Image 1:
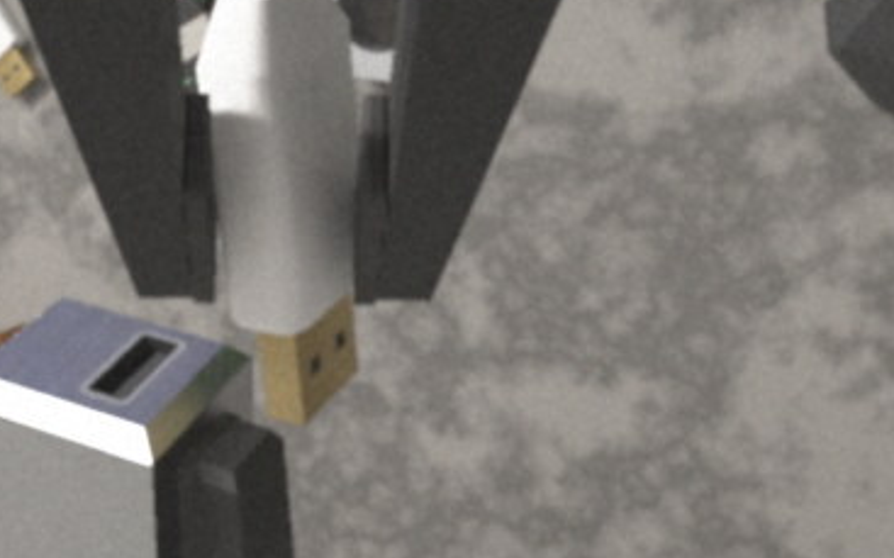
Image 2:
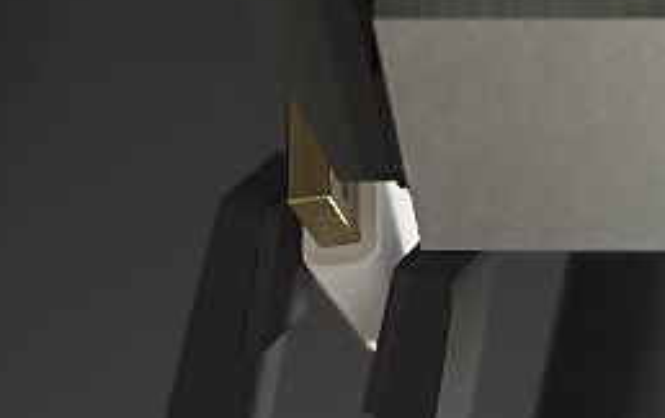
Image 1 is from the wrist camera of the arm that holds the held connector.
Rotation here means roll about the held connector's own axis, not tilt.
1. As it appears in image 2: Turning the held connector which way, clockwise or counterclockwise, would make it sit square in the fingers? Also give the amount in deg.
31 degrees clockwise
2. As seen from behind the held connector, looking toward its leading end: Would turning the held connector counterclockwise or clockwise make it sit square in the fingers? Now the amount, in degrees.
31 degrees counterclockwise
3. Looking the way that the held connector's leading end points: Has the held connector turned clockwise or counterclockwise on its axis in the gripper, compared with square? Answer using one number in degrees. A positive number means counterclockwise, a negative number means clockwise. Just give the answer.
-31
